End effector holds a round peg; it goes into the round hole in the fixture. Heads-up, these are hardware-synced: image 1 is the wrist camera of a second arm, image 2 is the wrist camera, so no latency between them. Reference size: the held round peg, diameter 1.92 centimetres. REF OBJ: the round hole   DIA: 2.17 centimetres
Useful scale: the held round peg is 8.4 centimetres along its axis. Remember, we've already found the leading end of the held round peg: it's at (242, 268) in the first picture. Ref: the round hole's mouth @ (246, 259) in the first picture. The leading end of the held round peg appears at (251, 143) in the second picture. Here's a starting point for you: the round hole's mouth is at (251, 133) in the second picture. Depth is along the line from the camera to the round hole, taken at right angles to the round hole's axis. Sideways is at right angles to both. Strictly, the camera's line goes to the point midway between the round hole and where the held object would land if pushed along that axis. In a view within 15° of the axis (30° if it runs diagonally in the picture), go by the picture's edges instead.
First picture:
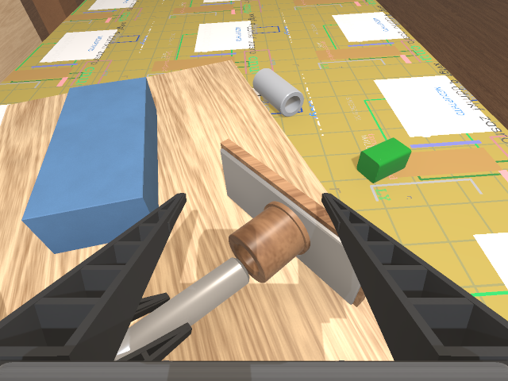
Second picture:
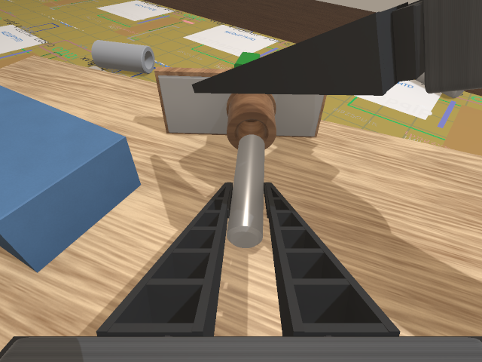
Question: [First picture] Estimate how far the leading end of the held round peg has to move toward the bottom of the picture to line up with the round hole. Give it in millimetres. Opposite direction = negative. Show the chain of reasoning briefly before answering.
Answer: Leading end at (242, 268), round hole at (246, 259)
Gap along the axis ≈ 4.1 mm
Pushed straight in, it lands at (247, 264)
Its miss has a component of 4.8 px toward the bottom of the picture
Scale that way ≈ 1.61 px/mm
Offset = 4.8 / 1.61 = 3.0 mm
Answer: -3.0
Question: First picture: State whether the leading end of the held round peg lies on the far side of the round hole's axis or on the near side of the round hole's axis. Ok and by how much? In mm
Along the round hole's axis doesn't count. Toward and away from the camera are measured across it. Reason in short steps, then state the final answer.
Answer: The first picture: leading end at (242, 268), round hole at (246, 259)
The second picture: leading end at (251, 143), round hole at (251, 133)
Let g be the gap along the axis, d the offset away from the first picture's camera, and s the offset downward in the first picture
s ≈ 3.0 mm
In the first picture it looks 5.4 mm out along the axis: 0.96 g + 0.28 d = 5.4
In the second picture it looks 7.3 mm out along the axis: 0.57 g + 0.72 d + 0.4 s = 7.3
Solving: g = 4.1 mm, d = 5.2 mm
Answer: Far side, 5.2 mm
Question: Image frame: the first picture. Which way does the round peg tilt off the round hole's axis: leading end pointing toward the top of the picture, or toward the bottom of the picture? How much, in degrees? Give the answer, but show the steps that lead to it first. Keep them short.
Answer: Leading end at (242, 268)
50 mm back along its center line: (171, 319)
If it were straight, that would be at (174, 322)
The difference has a component of 4.4 px toward the top of the picture
At about 1.8 px/mm, that's 4.4 / 1.8 = 2.4 mm
Its back end leans asin(2.4 / 50) = 3° that way, so its leading end points toward the bottom of the picture
Answer: Down, 3°
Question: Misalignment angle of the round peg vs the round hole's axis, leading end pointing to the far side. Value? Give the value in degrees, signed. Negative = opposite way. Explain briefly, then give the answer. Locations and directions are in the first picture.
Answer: If it were straight, the round peg would be seen about 75° from end-on
It's seen about 77° from end-on
Its back end leans 77 - 75 = 2° to the far side, so its leading end points to the near side
Answer: -2
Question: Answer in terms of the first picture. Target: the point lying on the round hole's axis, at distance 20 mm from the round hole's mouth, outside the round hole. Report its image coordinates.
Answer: (220, 279)
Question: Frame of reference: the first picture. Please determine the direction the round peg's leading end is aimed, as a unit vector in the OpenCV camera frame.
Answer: [0.79, -0.48, 0.39]
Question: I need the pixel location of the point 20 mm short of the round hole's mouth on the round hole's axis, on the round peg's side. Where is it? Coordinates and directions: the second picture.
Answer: (251, 150)
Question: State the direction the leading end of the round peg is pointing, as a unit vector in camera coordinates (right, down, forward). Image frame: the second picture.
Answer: [0.06, -0.69, 0.72]
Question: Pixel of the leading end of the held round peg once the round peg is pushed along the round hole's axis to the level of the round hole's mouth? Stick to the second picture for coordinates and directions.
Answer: (251, 140)
